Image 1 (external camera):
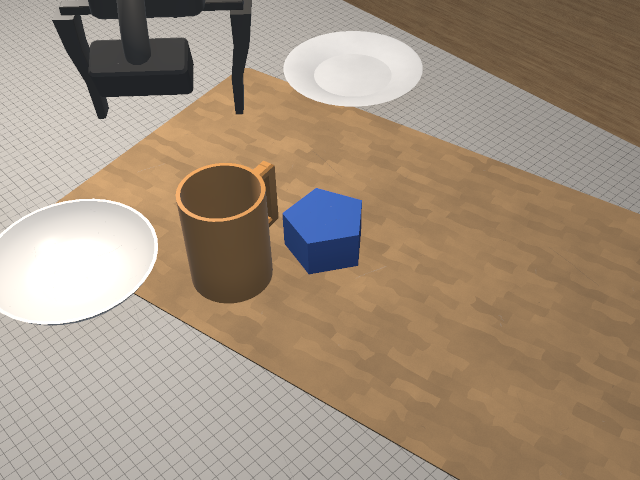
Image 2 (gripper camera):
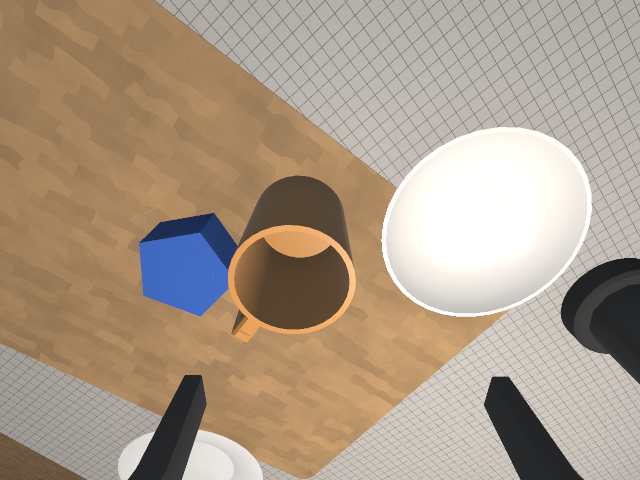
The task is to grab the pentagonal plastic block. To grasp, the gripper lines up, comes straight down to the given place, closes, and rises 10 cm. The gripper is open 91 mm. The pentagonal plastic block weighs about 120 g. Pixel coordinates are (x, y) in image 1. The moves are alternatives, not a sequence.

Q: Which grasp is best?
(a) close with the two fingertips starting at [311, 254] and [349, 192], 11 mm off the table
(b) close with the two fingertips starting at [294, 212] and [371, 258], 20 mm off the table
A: (b)

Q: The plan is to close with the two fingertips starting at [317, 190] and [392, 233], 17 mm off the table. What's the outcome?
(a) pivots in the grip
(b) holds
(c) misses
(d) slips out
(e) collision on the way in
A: d

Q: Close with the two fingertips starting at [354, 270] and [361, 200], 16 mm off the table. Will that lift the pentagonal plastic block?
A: Yes.

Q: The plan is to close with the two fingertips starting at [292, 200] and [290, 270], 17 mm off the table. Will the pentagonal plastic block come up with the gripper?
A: No.

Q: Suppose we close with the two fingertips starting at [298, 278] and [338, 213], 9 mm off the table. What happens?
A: It's held firmly, and lifts cleanly.

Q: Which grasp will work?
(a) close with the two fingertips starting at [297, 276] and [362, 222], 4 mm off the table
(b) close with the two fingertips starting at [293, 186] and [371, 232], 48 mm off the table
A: (a)

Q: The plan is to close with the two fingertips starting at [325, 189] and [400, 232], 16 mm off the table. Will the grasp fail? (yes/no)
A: yes

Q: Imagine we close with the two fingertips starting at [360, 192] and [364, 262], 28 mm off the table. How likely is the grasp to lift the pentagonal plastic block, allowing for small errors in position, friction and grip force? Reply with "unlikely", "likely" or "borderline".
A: borderline

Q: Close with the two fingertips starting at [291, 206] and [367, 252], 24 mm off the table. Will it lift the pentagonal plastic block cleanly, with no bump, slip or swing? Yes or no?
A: Yes

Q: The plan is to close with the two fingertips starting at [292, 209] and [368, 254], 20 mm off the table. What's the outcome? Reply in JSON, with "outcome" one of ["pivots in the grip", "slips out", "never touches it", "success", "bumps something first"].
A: {"outcome": "success"}
